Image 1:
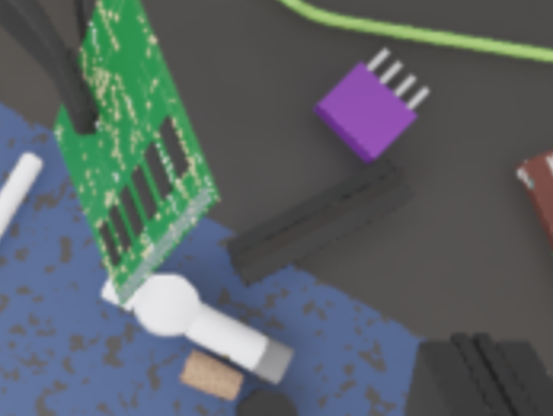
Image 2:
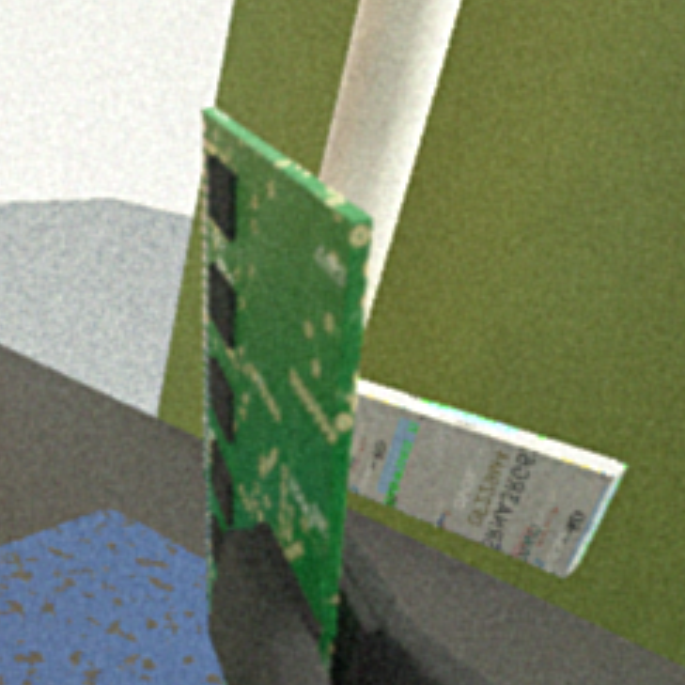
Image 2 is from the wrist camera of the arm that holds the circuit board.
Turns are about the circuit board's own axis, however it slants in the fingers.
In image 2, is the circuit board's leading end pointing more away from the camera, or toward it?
away
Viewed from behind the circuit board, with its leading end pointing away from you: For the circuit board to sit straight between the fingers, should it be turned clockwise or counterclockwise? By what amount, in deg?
9 deg clockwise
